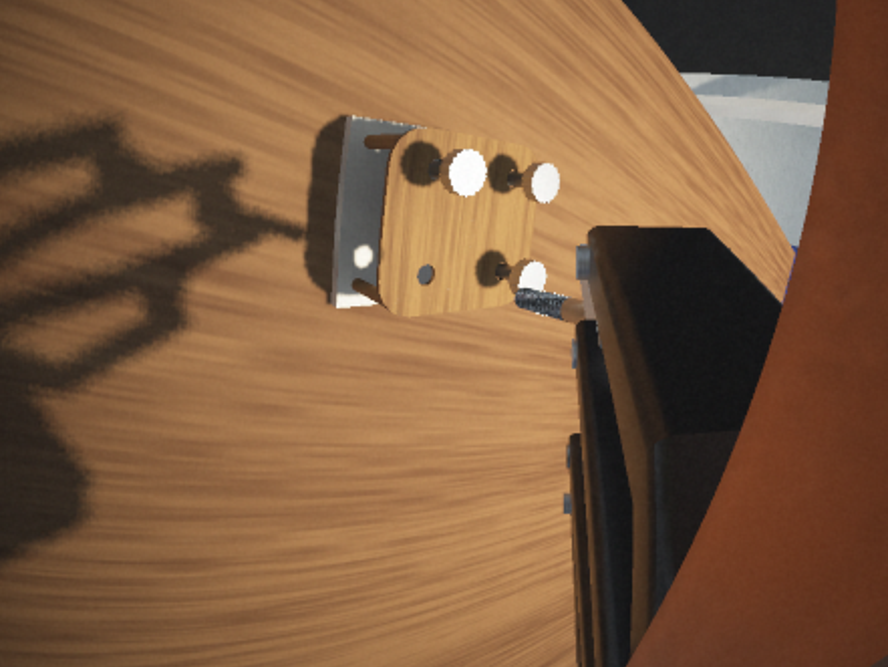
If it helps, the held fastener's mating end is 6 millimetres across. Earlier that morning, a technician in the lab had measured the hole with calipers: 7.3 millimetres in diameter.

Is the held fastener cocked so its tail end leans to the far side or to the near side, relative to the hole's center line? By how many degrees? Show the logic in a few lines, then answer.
If it were straight, the held fastener would be seen about 48° from end-on
It's seen about 31° from end-on
Its tail end leans 48 - 31 = 17° to the near side, so its tip points to the far side
Answer: near side, 17 degrees
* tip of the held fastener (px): (523, 297)
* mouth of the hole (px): (426, 275)
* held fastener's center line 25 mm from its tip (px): (578, 312)
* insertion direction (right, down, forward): [-0.72, -0.24, 0.65]
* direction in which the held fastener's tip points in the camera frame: [-0.53, -0.12, 0.84]
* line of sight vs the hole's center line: 37 degrees
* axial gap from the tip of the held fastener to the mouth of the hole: 45.0 mm
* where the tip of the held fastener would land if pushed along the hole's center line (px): (429, 263)
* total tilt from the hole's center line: 17 degrees
